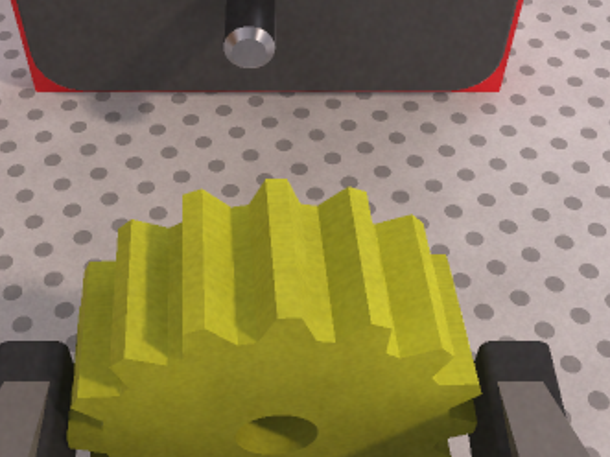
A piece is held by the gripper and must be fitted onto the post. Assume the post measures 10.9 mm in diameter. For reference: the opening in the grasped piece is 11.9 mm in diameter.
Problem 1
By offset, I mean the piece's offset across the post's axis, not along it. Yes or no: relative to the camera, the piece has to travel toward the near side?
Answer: No
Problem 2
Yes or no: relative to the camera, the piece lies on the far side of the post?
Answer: No
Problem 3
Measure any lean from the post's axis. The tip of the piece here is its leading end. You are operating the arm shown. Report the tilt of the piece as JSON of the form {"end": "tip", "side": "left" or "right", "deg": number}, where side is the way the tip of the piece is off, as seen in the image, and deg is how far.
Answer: {"end": "tip", "side": "left", "deg": 4}
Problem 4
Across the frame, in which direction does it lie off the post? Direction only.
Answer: right
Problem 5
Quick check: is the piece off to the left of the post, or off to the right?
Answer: It's off to the right.
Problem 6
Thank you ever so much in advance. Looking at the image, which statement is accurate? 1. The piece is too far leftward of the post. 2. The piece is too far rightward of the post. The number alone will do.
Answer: 2
